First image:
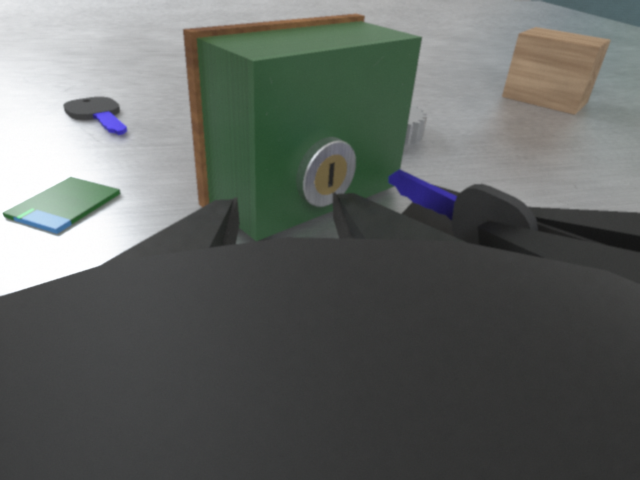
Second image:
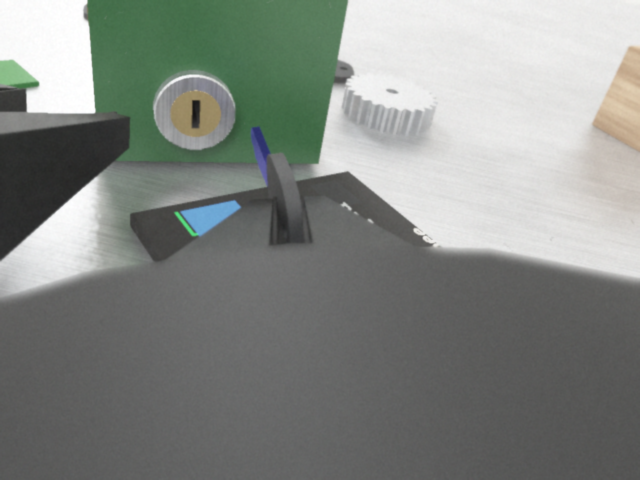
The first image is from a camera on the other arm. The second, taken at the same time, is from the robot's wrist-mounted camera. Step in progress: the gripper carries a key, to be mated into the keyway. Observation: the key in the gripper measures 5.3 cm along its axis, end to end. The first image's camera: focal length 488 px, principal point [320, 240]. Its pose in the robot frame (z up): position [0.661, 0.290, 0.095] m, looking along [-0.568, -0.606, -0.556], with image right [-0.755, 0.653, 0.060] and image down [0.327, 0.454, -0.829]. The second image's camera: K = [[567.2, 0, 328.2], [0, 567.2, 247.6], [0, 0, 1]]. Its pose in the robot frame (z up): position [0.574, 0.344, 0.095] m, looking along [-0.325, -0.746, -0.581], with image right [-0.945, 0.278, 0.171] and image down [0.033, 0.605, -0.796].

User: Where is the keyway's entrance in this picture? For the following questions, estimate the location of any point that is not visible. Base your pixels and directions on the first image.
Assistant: [331, 175]

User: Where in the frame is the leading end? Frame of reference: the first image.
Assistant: [390, 178]

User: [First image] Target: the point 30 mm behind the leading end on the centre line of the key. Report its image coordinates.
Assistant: [463, 214]

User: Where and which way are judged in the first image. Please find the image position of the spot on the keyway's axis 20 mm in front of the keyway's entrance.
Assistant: [373, 198]

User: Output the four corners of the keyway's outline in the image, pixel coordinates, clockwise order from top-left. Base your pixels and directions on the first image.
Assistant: [329, 163], [334, 161], [332, 186], [327, 187]

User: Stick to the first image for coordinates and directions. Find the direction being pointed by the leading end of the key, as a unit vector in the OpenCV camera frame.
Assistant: [-0.65, -0.45, 0.61]

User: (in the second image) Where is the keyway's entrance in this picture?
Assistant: [195, 114]

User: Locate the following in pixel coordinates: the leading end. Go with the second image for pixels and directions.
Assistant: [254, 136]

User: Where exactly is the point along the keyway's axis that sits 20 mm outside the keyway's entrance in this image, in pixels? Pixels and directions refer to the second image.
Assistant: [203, 145]

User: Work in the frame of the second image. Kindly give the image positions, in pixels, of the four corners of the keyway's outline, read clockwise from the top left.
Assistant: [192, 99], [200, 100], [199, 128], [191, 128]

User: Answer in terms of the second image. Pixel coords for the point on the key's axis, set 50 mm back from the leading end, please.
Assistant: [294, 236]

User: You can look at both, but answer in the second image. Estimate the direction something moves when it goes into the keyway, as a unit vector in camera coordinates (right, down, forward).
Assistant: [-0.28, -0.60, 0.75]

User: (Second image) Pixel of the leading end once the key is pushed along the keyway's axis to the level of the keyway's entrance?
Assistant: [247, 116]

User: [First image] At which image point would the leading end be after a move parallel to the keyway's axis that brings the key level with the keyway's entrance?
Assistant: [363, 164]

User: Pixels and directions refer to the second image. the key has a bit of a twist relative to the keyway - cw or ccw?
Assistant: ccw

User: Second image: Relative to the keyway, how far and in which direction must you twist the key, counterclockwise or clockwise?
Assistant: Twist it 10° clockwise.

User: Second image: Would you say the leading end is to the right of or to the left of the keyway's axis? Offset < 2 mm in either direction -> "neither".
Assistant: right

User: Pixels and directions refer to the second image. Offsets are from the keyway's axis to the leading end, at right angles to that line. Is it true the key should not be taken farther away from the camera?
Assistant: Yes

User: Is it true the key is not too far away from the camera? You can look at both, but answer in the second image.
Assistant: No

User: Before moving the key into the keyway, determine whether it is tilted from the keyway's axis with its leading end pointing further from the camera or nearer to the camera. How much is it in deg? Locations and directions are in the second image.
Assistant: 0°

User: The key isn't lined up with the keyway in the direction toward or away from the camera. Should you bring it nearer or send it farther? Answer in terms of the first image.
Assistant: Nearer
